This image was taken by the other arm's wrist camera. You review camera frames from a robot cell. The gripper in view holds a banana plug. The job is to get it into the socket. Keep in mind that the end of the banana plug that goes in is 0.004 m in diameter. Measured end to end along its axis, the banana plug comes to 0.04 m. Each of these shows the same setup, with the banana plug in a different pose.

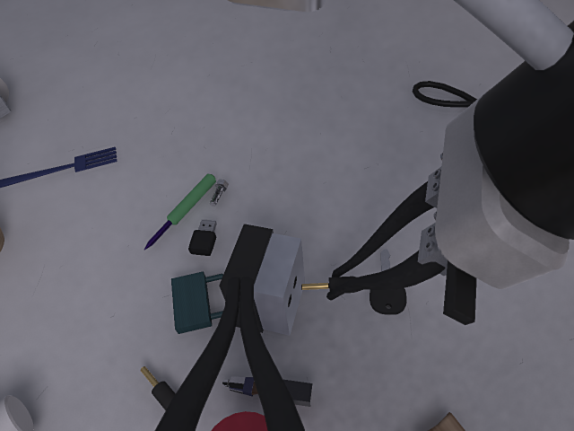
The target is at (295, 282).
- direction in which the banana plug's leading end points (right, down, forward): [-1.00, 0.06, 0.06]
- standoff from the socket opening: 4.0 mm

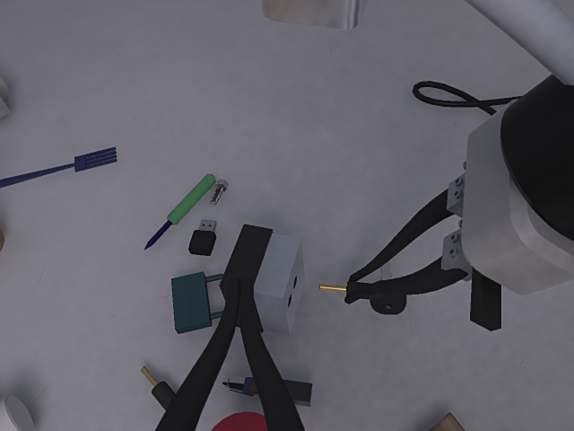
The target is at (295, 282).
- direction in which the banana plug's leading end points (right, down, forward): [-0.99, -0.08, 0.09]
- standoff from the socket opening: 14.6 mm

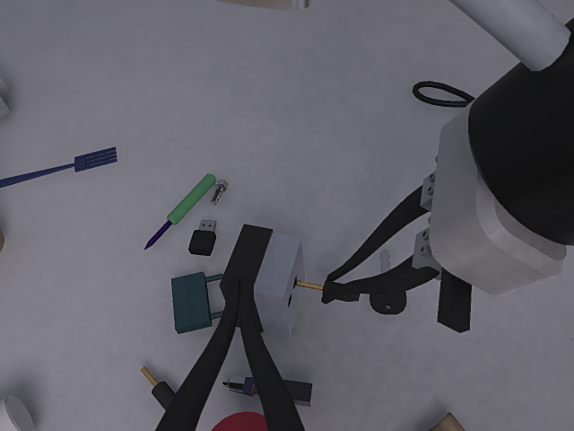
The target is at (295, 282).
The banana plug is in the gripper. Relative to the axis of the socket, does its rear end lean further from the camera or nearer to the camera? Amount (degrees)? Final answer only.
0°
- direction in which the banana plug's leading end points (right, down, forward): [-0.96, -0.17, 0.21]
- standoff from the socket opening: 0.9 mm

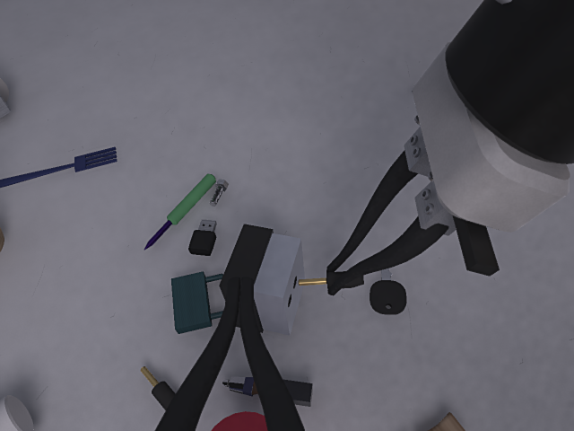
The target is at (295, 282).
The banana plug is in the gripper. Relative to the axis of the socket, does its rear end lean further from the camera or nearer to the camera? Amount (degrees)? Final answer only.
4° further
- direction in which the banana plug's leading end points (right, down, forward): [-0.99, 0.08, 0.11]
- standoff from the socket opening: 3.1 mm
